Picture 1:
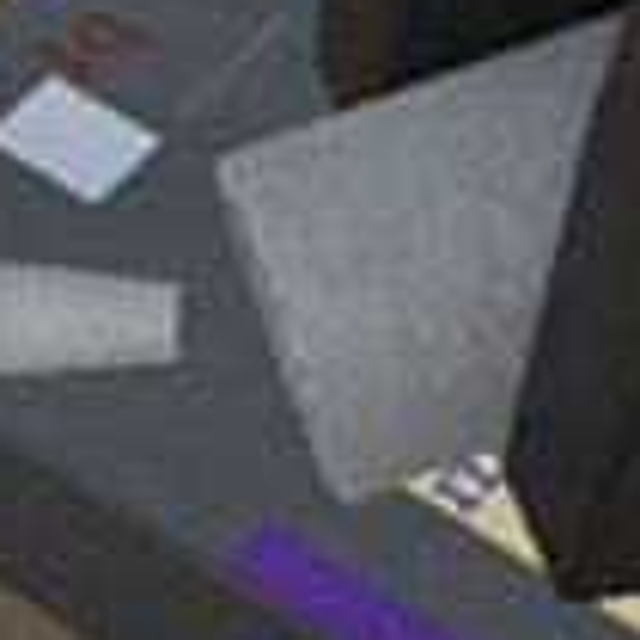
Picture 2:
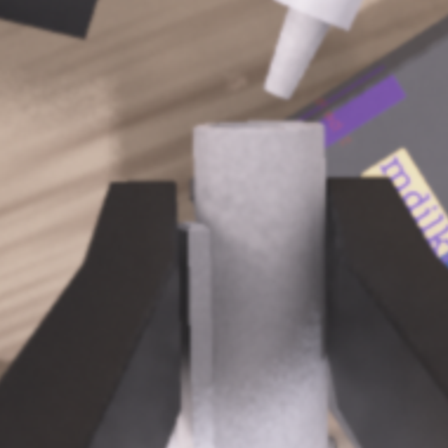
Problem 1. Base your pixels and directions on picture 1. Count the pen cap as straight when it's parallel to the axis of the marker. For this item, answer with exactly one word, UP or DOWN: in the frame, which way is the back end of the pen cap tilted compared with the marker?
UP
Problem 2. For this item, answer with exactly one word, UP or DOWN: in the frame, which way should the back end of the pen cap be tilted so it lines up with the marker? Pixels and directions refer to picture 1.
DOWN
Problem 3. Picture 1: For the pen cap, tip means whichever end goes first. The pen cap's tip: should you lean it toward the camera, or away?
away
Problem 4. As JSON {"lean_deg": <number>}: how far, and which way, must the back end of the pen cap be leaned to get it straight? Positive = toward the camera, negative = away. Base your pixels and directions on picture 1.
{"lean_deg": 12}
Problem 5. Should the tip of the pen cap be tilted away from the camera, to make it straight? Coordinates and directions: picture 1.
Yes
